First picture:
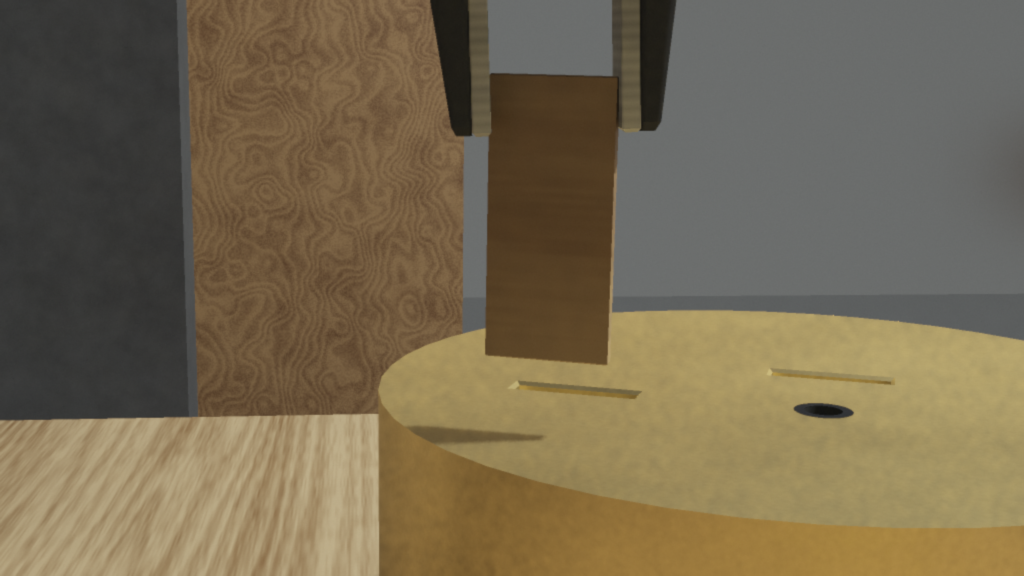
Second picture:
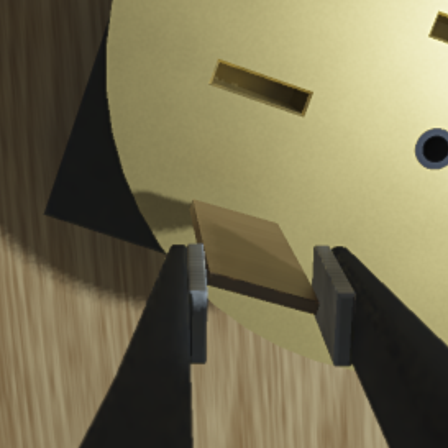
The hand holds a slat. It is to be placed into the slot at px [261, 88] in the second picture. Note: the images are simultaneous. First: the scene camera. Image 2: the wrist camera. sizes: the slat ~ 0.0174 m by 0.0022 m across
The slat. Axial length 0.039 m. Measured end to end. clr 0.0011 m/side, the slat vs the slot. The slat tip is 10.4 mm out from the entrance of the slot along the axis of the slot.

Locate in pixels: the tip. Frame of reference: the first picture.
(547, 359)
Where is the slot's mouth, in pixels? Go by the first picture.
(574, 389)
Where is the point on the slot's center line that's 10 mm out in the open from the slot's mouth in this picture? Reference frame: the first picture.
(576, 328)
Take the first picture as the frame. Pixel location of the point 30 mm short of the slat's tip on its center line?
(552, 143)
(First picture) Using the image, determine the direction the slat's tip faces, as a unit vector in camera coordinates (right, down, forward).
[-0.02, 0.98, 0.20]
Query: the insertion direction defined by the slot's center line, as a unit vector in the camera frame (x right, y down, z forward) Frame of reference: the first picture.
[-0.01, 0.99, 0.16]
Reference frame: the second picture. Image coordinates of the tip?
(233, 215)
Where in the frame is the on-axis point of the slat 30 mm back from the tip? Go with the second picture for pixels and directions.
(254, 271)
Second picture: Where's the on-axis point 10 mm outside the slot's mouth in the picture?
(268, 94)
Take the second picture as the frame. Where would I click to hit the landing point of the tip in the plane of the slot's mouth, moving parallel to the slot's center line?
(228, 202)
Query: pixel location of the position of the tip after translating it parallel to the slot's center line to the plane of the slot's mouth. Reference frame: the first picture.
(545, 431)
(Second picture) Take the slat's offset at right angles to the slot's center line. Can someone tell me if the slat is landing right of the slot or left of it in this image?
It's landing left of it.
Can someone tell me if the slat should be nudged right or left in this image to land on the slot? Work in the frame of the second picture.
It should be nudged right.
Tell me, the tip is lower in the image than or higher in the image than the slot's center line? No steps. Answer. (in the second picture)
lower
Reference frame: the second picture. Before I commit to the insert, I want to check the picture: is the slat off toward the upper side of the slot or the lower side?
It's off toward the lower side in the picture.
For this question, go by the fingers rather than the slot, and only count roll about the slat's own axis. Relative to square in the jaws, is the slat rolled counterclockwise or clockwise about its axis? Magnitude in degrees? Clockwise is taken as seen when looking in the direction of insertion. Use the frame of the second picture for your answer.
clockwise, 16°
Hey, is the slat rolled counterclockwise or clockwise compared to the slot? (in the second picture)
counterclockwise
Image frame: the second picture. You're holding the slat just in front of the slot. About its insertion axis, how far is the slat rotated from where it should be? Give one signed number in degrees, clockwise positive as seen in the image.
-2°
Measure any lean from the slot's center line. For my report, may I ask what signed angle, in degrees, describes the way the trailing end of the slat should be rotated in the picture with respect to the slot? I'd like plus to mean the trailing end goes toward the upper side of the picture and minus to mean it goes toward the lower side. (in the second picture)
+2°
